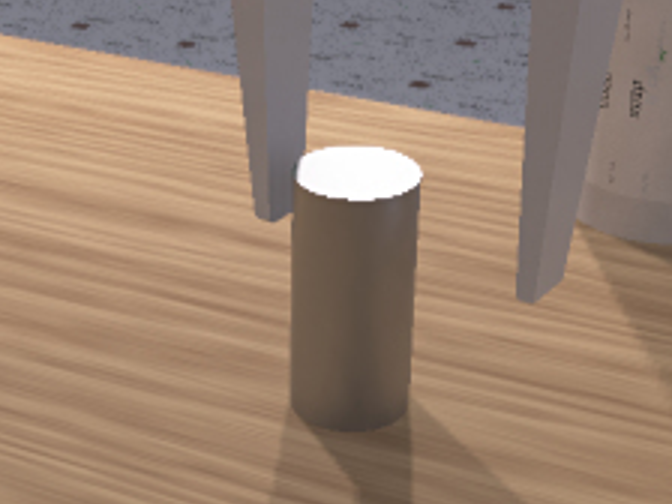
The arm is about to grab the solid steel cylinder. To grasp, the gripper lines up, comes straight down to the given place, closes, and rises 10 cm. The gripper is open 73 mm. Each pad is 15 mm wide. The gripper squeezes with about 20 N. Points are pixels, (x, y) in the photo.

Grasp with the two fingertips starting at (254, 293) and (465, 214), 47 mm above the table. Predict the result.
It's held firmly, and lifts cleanly.
